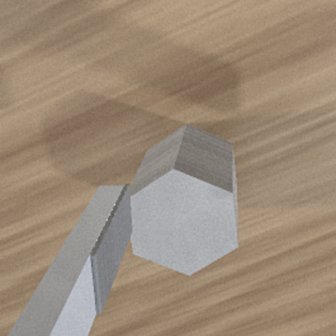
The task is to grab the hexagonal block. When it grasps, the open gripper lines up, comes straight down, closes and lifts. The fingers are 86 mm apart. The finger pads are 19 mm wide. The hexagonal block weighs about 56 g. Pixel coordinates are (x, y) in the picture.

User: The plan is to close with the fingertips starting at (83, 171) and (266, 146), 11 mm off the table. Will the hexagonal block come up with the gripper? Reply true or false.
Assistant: true
